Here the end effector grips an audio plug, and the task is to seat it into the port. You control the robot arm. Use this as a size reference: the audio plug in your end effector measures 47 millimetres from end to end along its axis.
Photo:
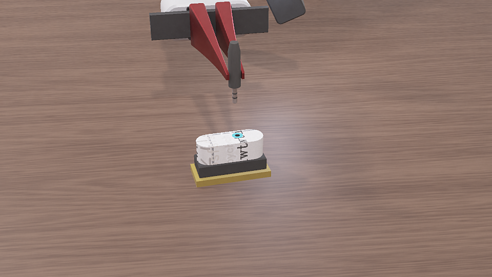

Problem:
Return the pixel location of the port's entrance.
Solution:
(237, 135)

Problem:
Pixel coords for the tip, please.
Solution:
(234, 102)

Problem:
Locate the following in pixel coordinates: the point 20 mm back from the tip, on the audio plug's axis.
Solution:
(234, 78)

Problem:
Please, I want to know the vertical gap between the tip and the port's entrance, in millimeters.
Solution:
26.6

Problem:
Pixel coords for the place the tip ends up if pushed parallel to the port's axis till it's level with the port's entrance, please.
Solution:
(235, 135)

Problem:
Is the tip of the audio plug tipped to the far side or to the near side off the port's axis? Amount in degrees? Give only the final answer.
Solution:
5° to the far side

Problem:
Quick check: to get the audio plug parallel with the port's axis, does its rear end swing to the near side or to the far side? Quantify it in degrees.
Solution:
5° to the far side
